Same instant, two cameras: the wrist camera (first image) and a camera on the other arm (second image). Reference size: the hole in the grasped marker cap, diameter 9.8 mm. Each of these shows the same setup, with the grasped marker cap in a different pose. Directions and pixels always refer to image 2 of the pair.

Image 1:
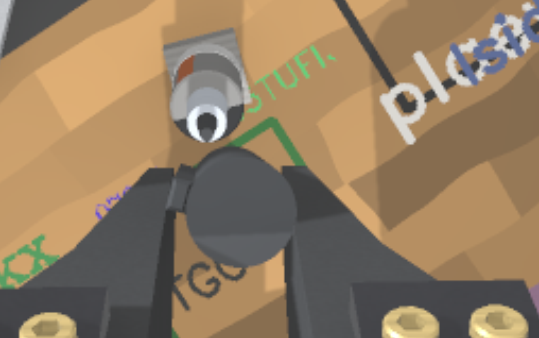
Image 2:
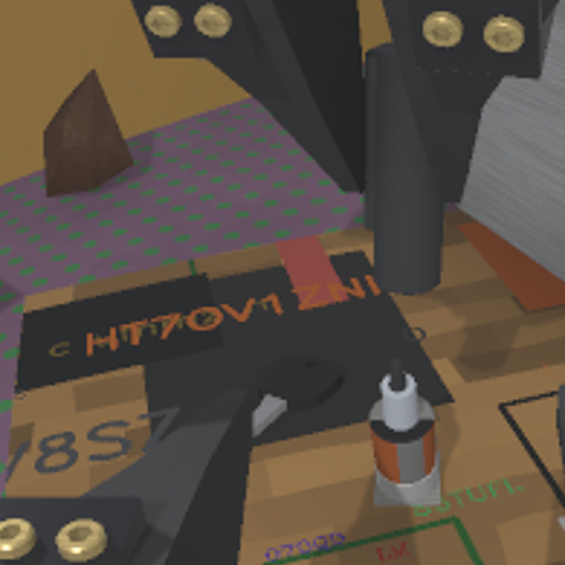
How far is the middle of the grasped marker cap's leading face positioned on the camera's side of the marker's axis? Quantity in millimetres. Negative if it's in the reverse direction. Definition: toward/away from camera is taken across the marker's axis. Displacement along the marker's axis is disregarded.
+2.0

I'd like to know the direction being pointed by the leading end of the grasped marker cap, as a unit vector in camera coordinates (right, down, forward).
[-0.03, 0.80, 0.60]

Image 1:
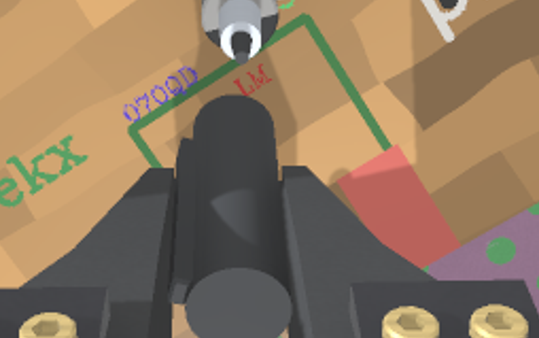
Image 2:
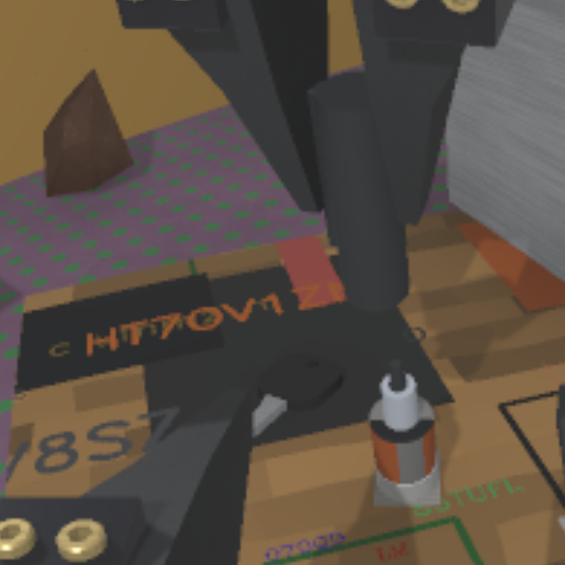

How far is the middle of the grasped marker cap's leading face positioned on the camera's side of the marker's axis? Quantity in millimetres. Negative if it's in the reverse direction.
+1.0

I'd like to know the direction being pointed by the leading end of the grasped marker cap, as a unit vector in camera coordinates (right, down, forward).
[0.05, 0.61, 0.79]

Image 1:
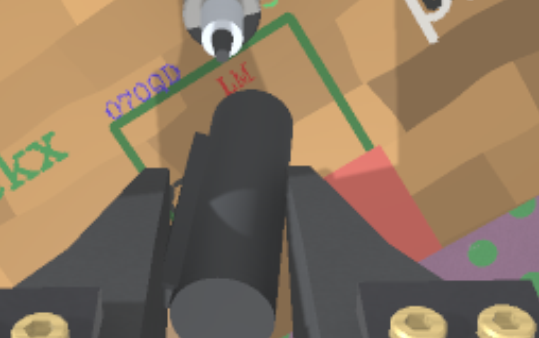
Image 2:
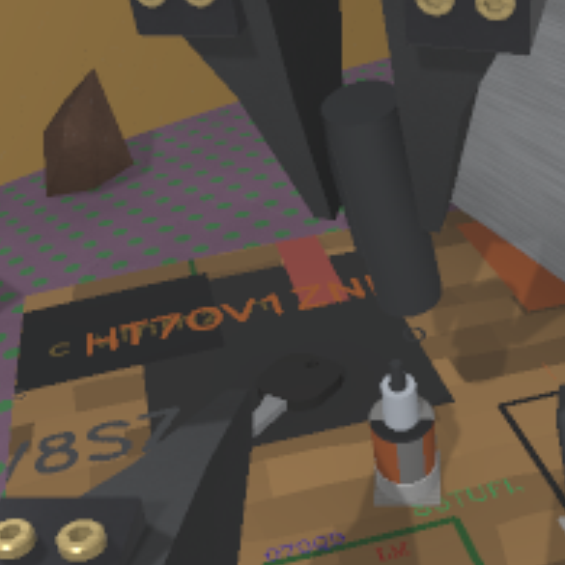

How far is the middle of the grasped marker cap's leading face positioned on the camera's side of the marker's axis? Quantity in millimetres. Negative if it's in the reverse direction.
+2.9

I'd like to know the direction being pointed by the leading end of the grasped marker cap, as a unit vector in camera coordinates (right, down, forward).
[0.17, 0.58, 0.80]

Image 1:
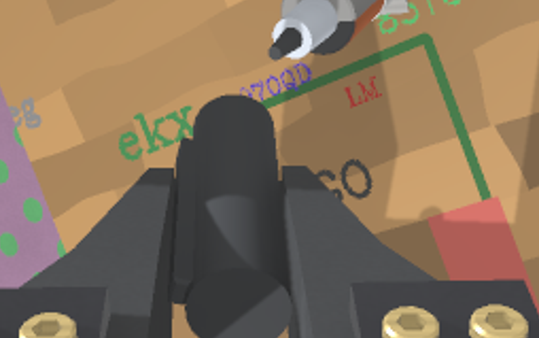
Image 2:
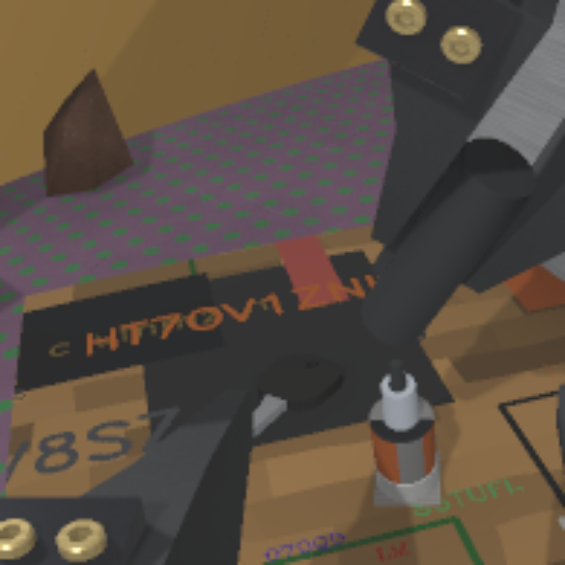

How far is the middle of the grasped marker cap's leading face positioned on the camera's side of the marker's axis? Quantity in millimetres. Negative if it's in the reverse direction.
+5.8

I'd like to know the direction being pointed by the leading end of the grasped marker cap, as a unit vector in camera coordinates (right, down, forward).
[-0.40, 0.45, 0.80]

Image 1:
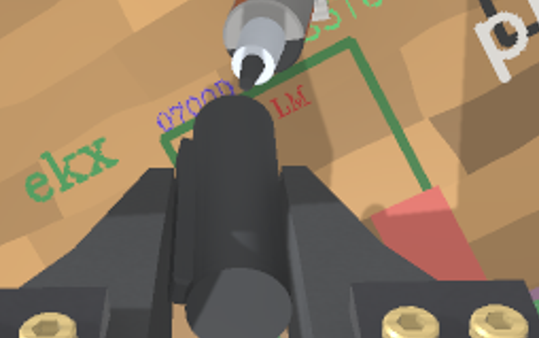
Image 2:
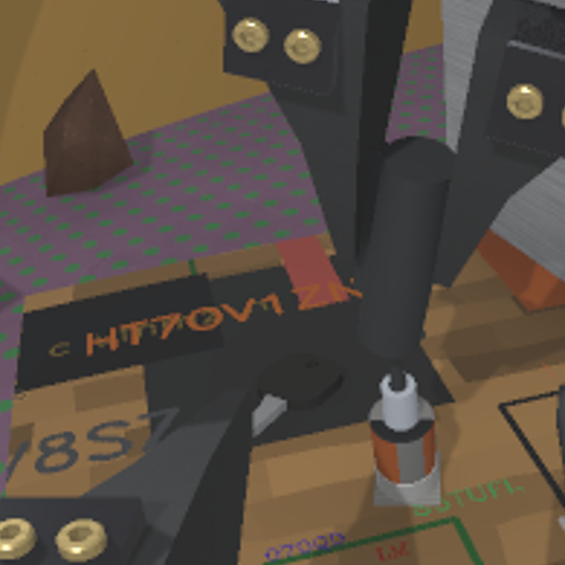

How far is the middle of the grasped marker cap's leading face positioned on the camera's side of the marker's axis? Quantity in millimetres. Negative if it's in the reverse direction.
+2.3

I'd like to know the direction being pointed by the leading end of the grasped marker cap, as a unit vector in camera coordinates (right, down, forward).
[-0.14, 0.58, 0.80]
